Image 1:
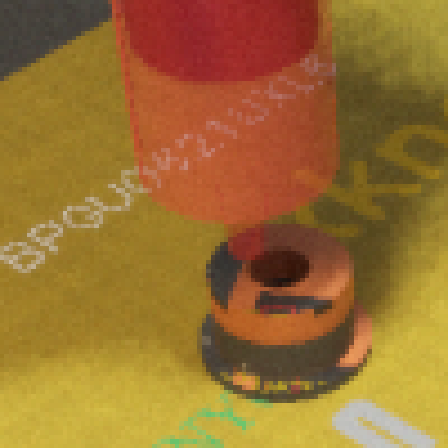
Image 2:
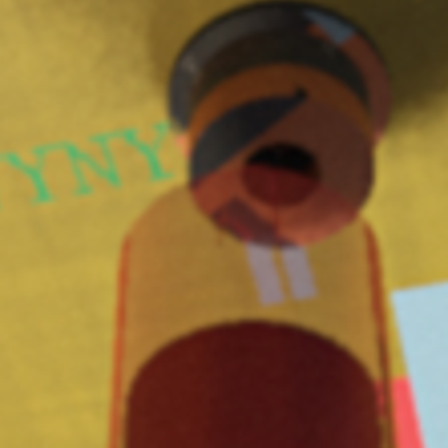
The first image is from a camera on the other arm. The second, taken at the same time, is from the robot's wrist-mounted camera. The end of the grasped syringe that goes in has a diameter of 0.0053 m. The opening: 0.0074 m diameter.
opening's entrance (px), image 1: (279, 268)
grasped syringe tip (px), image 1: (248, 249)
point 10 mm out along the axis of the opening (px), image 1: (272, 197)
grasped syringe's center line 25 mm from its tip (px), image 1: (227, 57)
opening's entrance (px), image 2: (281, 175)
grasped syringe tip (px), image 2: (249, 184)
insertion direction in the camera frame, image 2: [-0.01, -0.78, 0.63]
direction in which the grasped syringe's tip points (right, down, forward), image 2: [-0.01, -0.78, 0.63]
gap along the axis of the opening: 3.2 mm
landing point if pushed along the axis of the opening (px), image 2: (248, 161)
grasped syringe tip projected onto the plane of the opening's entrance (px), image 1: (251, 271)
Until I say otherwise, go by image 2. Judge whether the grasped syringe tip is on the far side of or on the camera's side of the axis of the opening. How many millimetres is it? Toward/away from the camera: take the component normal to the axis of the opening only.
camera's side, 1.6 mm
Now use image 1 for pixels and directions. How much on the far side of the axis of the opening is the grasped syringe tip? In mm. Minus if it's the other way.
-0.1
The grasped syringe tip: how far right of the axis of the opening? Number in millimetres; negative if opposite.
-3.3
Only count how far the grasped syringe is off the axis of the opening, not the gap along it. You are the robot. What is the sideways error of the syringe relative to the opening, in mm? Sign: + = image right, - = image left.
-3.3 mm
